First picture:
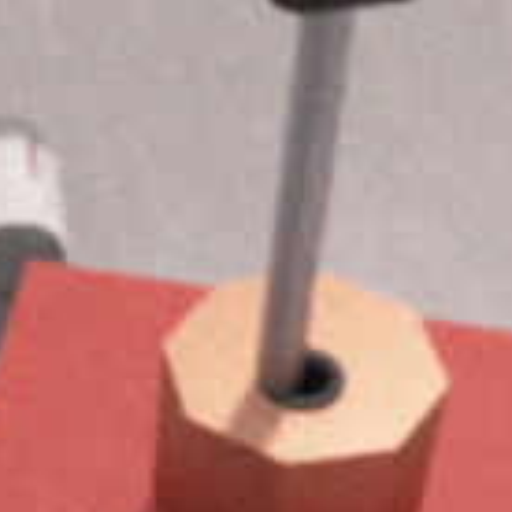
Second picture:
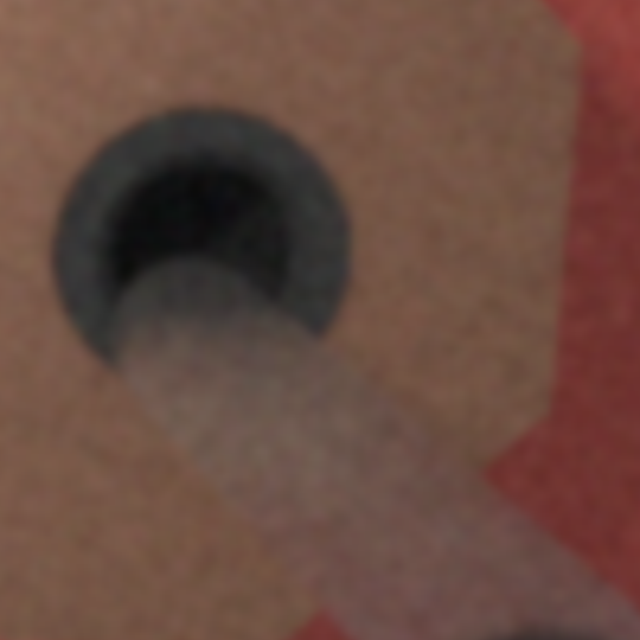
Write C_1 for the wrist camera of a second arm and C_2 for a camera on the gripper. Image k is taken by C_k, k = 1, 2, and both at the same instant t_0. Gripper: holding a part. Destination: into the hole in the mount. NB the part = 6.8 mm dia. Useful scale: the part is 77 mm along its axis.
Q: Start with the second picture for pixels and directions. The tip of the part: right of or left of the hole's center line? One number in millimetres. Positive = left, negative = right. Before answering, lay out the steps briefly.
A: Tip at [189, 336], hole at [205, 256]
Gap along the axis ≈ 0.2 mm
Pushed straight in, it lands at [188, 336]
Its miss has a component of 14.2 px left
Scale that way ≈ 23.58 px/mm
Offset = 14.2 / 23.58 = 0.6 mm
Final answer: 0.6

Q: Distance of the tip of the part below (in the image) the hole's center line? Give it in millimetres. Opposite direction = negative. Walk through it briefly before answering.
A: Tip at [189, 336], hole at [205, 256]
Gap along the axis ≈ 0.2 mm
Pushed straight in, it lands at [188, 336]
Its miss has a component of 79.6 px down in the image
Scale that way ≈ 23.1 px/mm
Offset = 79.6 / 23.1 = 3.4 mm
Final answer: 3.4

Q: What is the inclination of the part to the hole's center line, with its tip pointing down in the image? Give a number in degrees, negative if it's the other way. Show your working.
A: Tip at [189, 336]
30 mm back along its center line: [393, 535]
If it were straight, that would be at [393, 535]
The difference has a component of 0.0 px down in the image
At about 28.48 px/mm, that's 0.0 / 28.48 = 0.0 mm
Its rear end leans asin(0.0 / 30) = 0° that way
Final answer: 0
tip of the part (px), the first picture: [278, 375]
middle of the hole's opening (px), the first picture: [302, 375]
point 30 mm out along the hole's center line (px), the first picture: [327, 204]
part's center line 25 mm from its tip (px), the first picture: [297, 234]
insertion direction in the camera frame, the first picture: [-0.03, 0.61, 0.79]
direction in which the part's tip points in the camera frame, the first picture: [-0.03, 0.61, 0.79]
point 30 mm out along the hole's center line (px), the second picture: [414, 435]
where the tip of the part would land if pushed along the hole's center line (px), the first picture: [278, 375]
